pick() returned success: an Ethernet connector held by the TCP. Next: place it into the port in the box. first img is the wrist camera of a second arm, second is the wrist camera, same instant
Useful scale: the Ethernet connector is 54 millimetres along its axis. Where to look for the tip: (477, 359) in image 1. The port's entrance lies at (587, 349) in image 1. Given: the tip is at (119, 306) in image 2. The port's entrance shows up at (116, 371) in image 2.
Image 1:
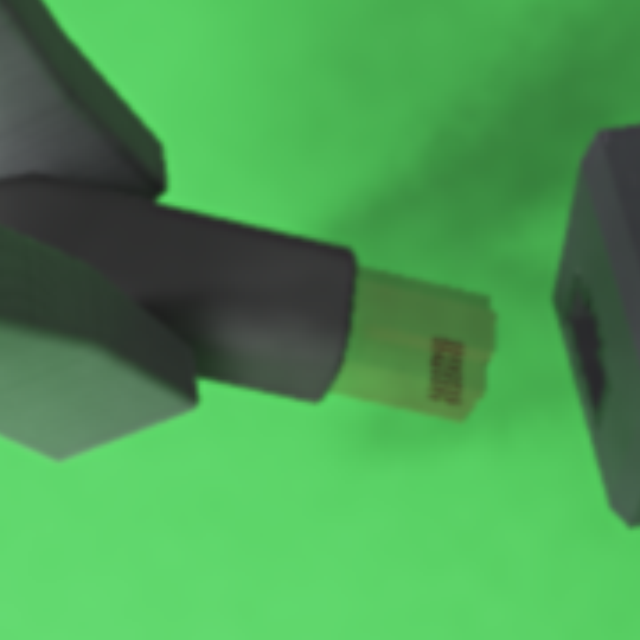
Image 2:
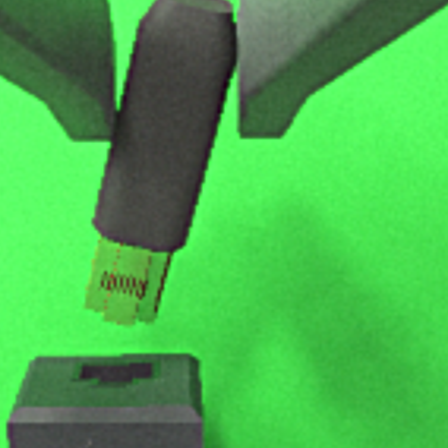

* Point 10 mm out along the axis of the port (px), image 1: (491, 364)
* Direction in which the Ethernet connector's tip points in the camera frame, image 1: [0.96, 0.20, 0.17]
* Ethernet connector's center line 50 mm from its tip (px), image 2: (192, 22)
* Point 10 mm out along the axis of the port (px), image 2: (114, 313)
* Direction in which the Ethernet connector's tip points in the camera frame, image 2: [-0.22, 0.90, 0.37]
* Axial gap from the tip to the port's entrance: 0.0113 m
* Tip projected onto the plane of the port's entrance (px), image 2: (121, 370)
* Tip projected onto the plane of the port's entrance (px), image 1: (585, 343)
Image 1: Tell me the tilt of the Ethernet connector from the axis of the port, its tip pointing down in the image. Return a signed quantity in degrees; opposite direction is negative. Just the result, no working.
21
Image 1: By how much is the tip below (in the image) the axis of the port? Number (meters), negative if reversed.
-0.0007
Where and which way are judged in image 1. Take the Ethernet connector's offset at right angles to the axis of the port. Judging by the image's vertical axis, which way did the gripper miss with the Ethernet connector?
Up
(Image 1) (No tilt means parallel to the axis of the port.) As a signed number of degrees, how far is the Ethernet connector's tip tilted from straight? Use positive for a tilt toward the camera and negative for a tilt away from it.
-8°
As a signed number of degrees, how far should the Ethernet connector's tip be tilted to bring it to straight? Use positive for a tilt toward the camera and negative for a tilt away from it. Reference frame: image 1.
+8°
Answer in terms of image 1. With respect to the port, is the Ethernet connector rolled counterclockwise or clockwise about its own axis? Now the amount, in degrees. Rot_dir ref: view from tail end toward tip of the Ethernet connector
0°
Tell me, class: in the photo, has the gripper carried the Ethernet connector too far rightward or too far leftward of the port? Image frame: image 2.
It has carried it too far rightward.
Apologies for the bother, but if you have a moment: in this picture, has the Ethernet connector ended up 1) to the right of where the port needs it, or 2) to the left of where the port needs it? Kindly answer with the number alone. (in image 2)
1
